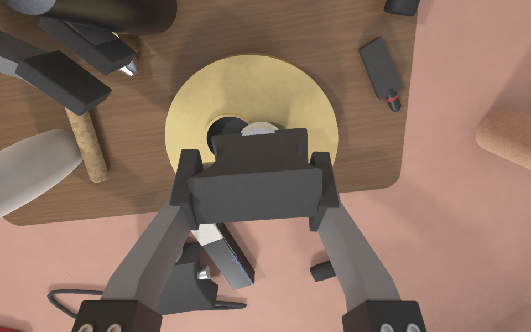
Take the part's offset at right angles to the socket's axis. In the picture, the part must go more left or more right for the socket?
More left
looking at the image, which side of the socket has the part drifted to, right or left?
right
